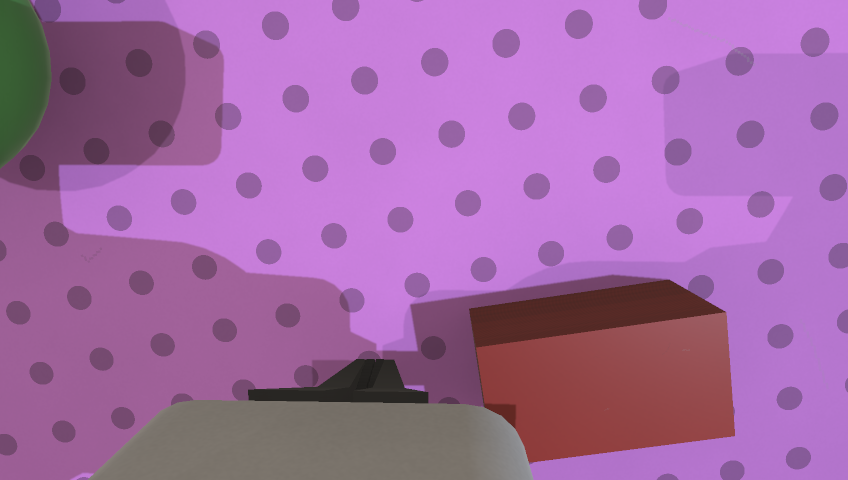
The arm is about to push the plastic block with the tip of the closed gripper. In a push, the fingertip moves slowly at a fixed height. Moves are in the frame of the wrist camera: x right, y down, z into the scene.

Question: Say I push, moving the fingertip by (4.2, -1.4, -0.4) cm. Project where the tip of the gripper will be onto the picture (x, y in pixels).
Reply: (532, 338)

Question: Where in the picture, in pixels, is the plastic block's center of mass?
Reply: (588, 365)

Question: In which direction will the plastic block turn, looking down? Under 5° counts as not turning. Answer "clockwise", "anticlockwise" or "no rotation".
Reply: clockwise
